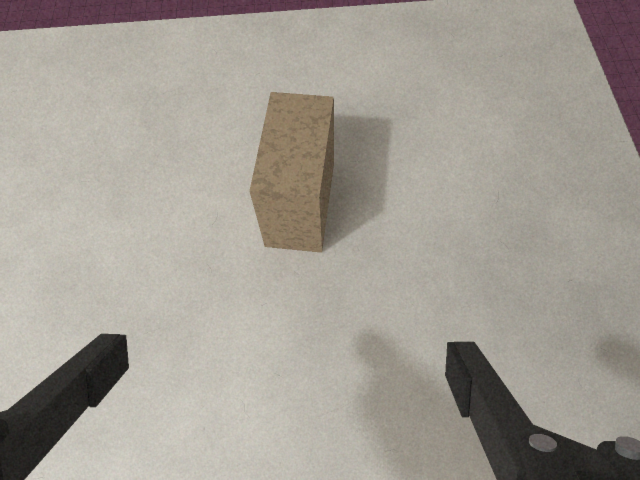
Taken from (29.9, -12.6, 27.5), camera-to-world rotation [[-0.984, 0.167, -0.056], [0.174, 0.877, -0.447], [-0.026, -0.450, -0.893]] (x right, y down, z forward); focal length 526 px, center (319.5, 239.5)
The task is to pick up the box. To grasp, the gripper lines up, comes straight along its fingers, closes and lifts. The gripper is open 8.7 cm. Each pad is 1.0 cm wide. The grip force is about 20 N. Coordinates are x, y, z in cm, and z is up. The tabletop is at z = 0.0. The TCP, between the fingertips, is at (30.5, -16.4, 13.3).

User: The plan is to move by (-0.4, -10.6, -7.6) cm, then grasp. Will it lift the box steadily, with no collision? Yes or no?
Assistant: Yes

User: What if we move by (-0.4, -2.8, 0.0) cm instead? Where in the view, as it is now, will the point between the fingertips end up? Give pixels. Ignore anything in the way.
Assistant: (285, 260)

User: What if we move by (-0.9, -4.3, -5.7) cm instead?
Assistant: (303, 283)

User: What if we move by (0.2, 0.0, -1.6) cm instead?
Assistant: (283, 369)

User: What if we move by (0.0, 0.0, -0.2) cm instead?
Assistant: (285, 356)

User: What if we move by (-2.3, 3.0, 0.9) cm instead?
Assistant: (395, 450)

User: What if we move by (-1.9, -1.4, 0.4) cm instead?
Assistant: (344, 291)

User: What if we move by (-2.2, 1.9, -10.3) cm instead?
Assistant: (362, 447)
